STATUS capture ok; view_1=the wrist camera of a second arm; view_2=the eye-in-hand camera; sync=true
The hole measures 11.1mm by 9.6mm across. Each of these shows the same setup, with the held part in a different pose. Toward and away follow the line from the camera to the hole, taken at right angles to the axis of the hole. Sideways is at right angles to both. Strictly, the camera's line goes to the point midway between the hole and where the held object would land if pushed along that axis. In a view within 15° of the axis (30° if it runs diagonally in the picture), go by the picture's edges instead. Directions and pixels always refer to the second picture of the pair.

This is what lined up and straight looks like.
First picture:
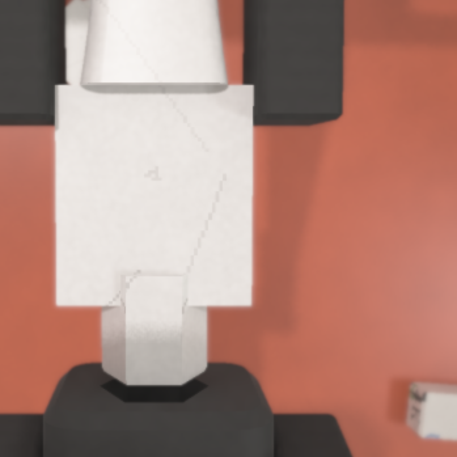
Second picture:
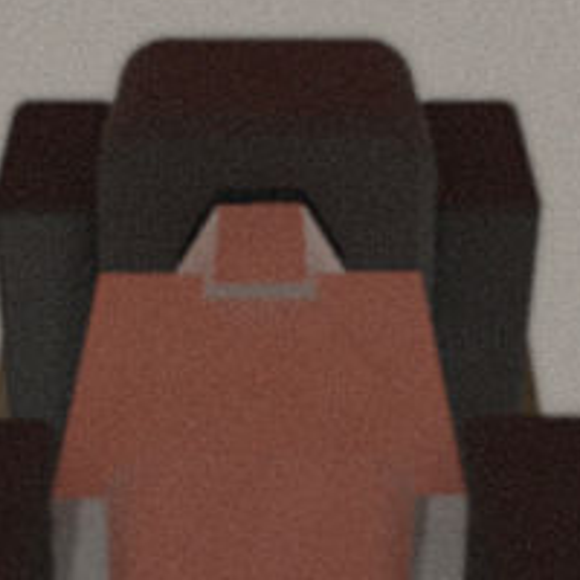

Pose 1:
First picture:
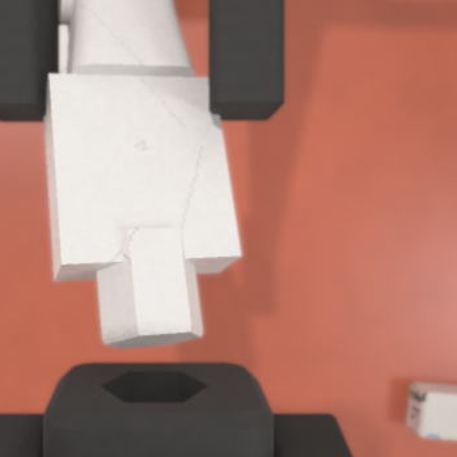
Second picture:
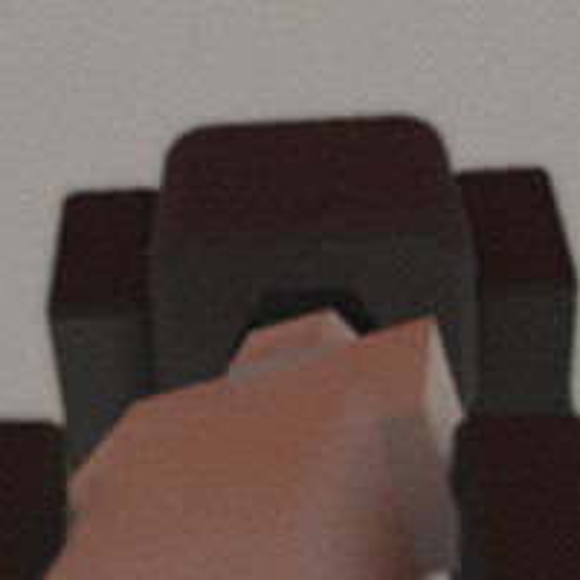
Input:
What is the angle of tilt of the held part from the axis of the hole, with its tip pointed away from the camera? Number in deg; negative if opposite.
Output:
22.2
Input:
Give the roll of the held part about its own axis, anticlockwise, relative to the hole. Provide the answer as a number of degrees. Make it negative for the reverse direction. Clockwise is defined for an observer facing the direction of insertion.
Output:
15.2
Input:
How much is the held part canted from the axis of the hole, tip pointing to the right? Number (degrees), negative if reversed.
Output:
6.2

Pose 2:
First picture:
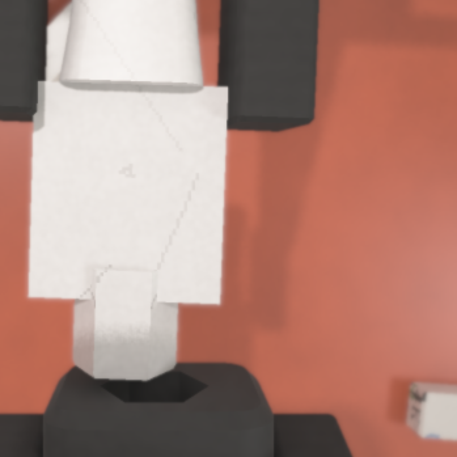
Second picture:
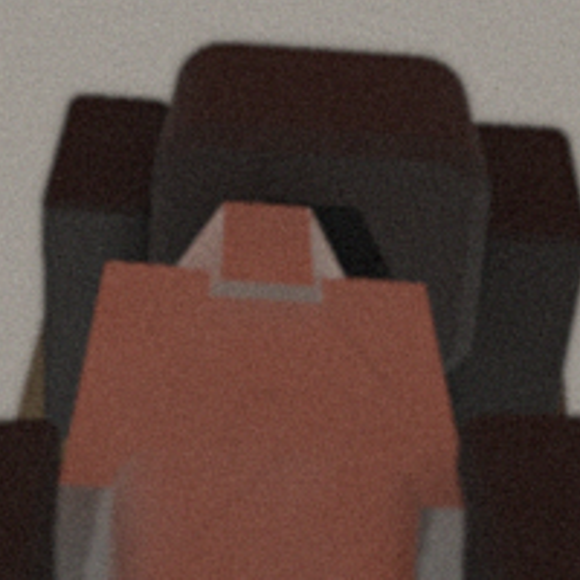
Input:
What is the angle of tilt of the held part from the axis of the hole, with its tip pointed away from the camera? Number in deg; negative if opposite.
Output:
1.2
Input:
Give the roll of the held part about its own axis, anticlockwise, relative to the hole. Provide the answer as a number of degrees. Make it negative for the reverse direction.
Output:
-1.2
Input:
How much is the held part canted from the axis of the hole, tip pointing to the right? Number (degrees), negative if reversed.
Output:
-2.0

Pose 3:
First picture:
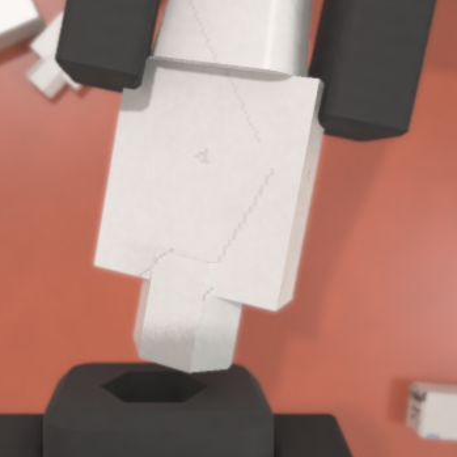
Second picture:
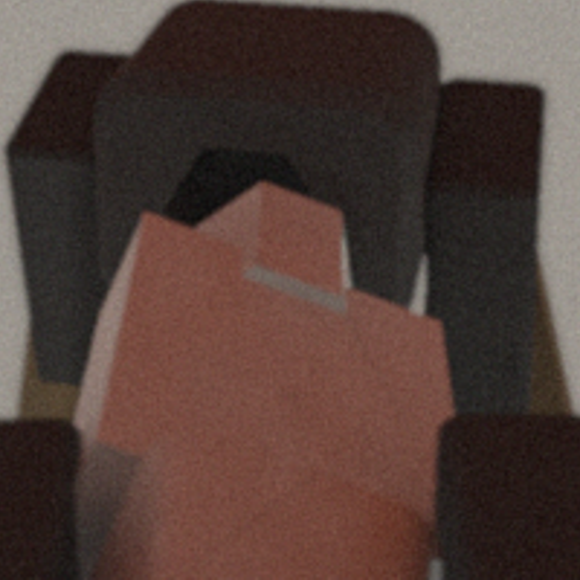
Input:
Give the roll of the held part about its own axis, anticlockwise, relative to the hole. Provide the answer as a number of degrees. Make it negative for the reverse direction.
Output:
-22.3
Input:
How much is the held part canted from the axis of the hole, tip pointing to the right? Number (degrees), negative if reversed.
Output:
-9.6

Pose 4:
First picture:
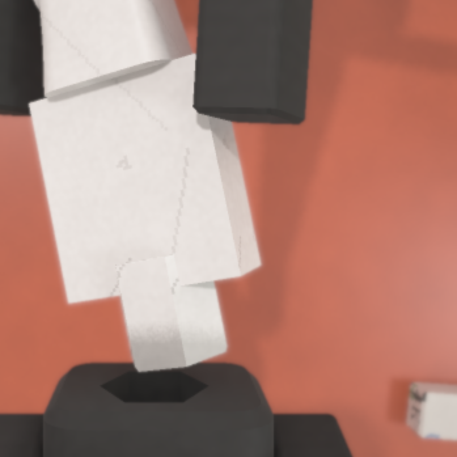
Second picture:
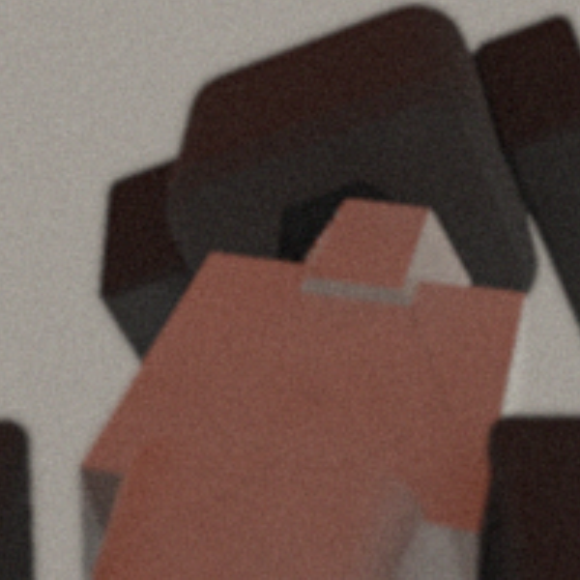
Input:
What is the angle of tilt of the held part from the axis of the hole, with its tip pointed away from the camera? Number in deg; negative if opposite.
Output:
0.7
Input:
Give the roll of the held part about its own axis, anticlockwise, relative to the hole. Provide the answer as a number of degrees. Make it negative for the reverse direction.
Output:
-23.1
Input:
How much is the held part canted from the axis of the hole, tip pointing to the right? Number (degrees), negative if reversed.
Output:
12.4
